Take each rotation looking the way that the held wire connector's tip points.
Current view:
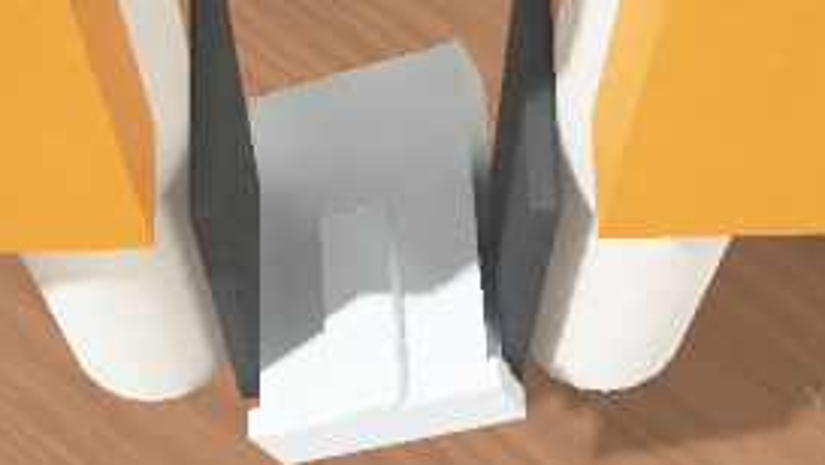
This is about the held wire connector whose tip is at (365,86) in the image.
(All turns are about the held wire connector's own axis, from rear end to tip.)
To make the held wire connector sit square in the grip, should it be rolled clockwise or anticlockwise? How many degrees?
21° clockwise
